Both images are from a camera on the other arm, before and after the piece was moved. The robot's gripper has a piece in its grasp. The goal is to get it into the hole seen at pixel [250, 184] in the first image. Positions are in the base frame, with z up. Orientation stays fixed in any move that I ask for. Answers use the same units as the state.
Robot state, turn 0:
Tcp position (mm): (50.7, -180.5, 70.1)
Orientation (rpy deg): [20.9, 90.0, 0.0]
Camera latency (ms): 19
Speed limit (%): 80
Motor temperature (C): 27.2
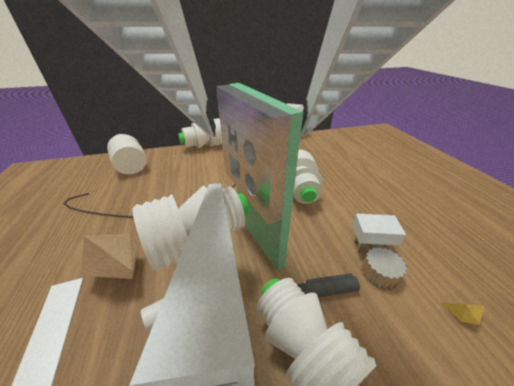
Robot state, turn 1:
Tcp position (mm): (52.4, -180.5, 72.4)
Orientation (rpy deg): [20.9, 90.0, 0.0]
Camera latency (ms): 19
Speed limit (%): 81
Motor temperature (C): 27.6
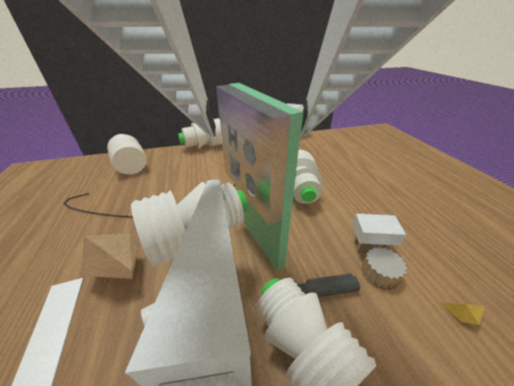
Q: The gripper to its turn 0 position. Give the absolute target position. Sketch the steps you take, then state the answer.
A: Now at (52.4, -180.5, 72.4)
Move by (-1.7, 0.0, -2.3)
x: 52.4 - 1.7 = 50.7
y: -180.5 + 0.0 = -180.5
z: 72.4 - 2.3 = 70.1
Answer: (50.7, -180.5, 70.1)
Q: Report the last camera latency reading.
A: 19 ms
